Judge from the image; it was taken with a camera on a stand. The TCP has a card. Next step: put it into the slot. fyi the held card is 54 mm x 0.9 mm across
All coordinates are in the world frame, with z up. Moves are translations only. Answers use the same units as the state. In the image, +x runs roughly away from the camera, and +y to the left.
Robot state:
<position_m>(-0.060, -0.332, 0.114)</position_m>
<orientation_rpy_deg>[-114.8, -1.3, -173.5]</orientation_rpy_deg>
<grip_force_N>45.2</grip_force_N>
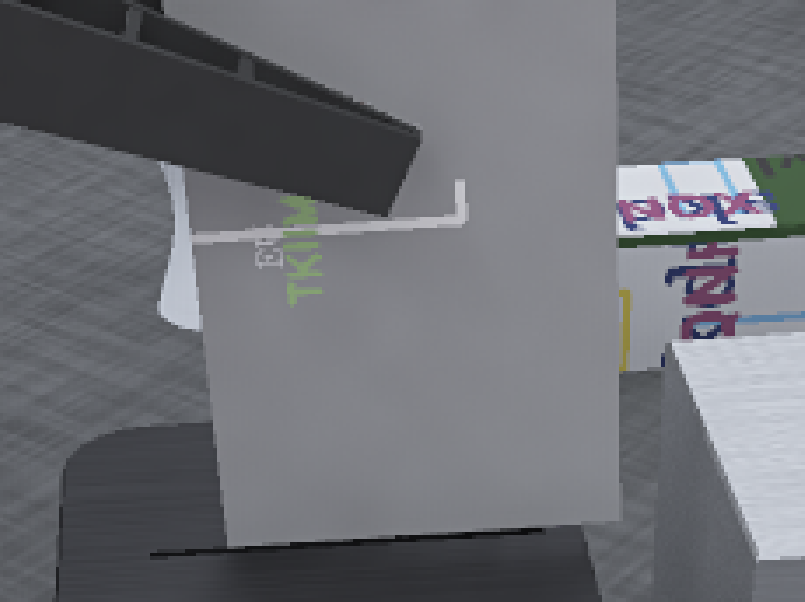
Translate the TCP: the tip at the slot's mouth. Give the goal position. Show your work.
Now at (-0.060, -0.332, 0.114)
Move by (-0.001, 0.010, -0.001)
x: -0.060 - 0.001 = -0.061
y: -0.332 + 0.010 = -0.322
z: 0.114 - 0.001 = 0.113
So: (-0.061, -0.322, 0.113)
